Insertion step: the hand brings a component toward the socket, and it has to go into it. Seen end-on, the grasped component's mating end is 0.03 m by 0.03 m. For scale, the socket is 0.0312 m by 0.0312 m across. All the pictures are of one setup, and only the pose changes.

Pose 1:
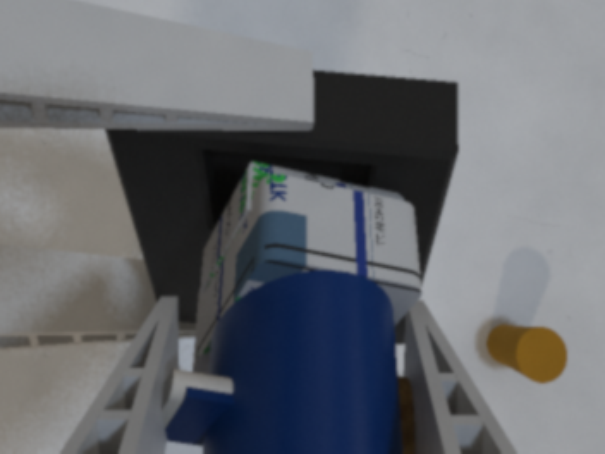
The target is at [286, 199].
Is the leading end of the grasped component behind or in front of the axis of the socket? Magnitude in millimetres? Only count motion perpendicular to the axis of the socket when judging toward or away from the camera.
0.2 mm behind

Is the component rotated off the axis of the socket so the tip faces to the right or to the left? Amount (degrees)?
5° left

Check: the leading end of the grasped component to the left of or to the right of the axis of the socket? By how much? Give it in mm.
3.1 mm right
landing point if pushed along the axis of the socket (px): [301, 202]
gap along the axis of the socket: 3.5 mm

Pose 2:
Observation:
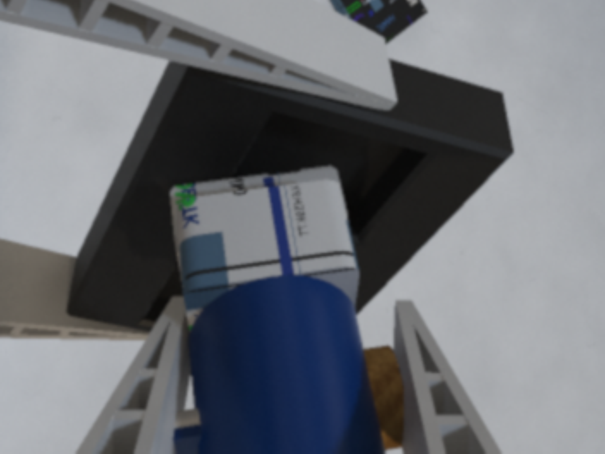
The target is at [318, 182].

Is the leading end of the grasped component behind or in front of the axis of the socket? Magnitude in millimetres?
3.1 mm behind

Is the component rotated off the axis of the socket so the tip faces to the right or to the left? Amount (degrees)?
10° left

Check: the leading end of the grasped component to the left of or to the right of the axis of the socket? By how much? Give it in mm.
12.1 mm left
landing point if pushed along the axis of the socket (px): [256, 191]
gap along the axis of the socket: 5.8 mm

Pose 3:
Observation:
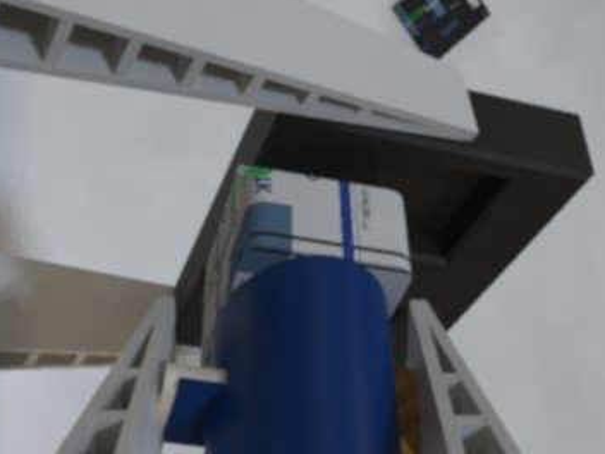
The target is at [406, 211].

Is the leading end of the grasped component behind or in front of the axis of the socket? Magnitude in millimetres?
5.8 mm in front

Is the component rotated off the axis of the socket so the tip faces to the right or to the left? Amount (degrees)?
1° left

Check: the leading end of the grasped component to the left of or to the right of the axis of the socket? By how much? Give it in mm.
21.7 mm left
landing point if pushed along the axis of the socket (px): [297, 197]
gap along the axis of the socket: 6.3 mm
